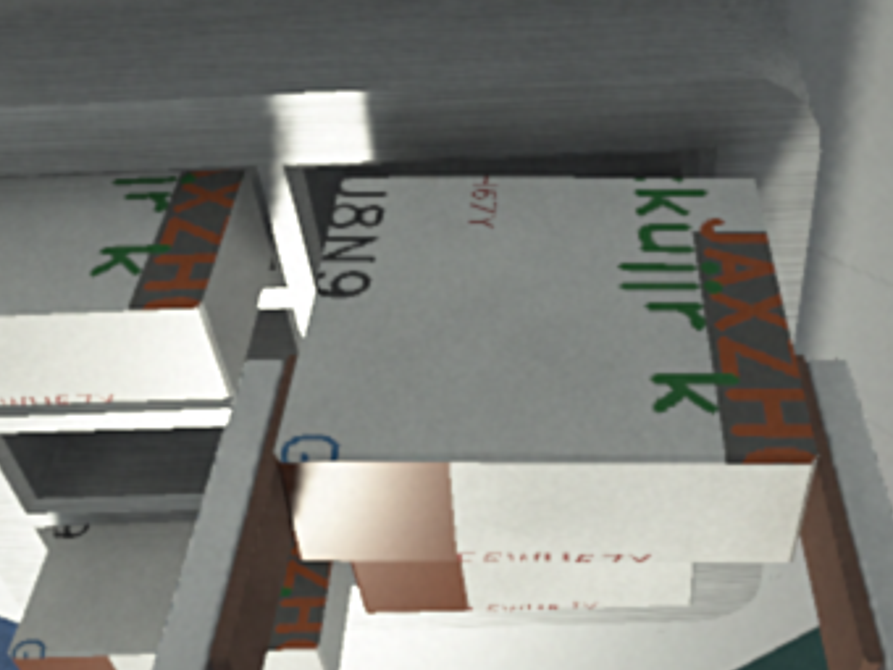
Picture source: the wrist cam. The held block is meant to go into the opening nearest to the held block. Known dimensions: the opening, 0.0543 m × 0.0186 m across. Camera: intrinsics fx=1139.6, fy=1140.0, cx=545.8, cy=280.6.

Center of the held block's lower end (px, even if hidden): (548, 227)
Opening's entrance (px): (504, 221)
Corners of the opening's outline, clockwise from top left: (299, 175), (701, 159), (695, 263), (324, 277)
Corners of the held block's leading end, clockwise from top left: (348, 178), (748, 179), (735, 273), (361, 272)
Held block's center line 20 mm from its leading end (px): (547, 329)
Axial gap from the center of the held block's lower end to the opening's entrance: 6.9 mm
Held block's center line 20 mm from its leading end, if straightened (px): (548, 333)
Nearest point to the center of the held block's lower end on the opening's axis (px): (503, 253)
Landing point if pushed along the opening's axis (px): (548, 195)

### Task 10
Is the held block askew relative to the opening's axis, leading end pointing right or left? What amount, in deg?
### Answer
1 degree right

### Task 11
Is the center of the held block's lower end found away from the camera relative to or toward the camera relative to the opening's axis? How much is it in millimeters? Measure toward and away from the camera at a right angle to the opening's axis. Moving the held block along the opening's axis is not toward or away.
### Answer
4.6 mm toward

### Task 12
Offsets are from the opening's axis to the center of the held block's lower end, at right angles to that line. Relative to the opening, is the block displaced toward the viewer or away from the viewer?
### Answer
Toward the viewer

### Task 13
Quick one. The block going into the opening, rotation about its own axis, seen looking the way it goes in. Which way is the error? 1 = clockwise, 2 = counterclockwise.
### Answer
1

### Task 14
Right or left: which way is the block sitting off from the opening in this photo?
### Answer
right

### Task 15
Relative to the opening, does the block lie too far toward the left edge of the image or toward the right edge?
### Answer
It lies too far toward the right edge.

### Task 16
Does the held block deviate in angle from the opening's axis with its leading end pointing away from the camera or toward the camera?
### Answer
Away
